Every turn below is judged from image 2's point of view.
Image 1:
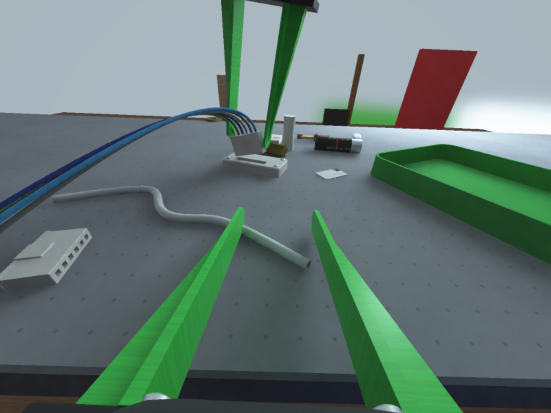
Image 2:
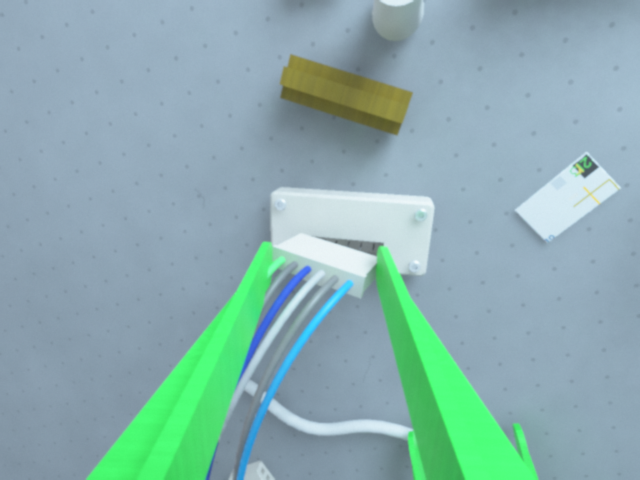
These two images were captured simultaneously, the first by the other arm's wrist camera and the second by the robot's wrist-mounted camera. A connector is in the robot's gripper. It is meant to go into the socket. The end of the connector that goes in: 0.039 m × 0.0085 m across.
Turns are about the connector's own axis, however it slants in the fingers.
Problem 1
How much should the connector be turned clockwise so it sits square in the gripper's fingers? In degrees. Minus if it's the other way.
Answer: -7
